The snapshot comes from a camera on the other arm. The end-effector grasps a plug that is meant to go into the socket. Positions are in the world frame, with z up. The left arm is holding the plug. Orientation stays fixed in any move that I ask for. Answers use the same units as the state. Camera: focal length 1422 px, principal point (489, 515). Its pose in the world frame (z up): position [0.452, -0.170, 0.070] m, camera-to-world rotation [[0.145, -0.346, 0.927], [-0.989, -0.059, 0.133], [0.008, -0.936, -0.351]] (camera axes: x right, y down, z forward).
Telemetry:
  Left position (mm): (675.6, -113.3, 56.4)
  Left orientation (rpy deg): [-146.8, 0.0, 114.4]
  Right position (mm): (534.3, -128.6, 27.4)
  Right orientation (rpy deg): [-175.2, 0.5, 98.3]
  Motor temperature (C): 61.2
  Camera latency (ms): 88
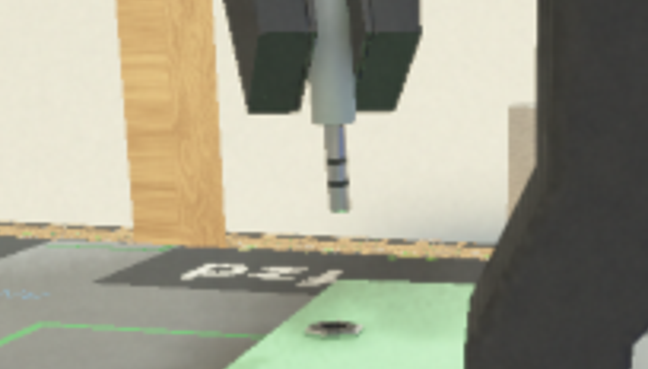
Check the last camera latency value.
88 ms

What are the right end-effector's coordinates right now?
(534.3, -128.6, 27.4)

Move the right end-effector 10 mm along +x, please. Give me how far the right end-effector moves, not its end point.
(10.0, 0.0, 0.0)
